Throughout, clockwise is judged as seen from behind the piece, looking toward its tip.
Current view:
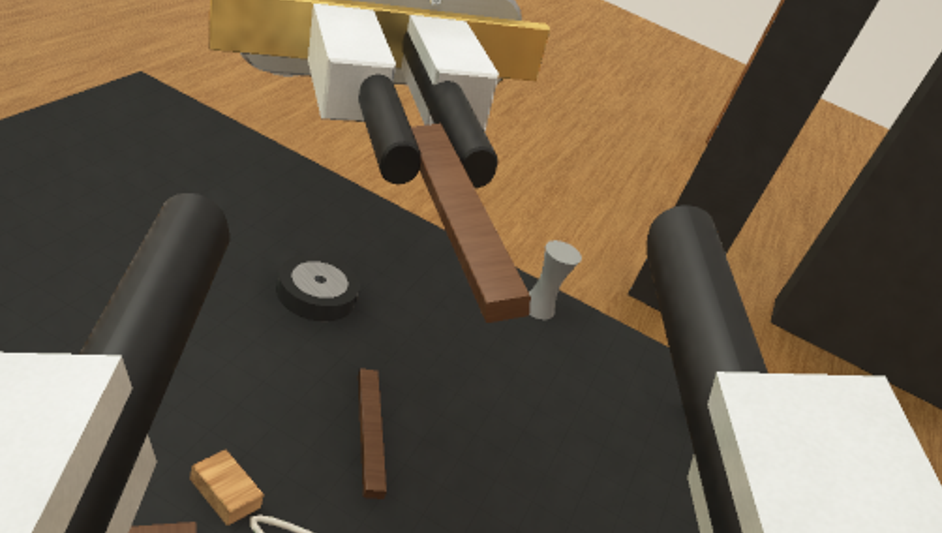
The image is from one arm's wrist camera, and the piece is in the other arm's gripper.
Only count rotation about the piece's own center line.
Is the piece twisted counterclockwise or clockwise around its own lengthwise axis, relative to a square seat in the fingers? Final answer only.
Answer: Clockwise
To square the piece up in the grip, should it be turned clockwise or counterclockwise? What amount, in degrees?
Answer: Counterclockwise, 12°
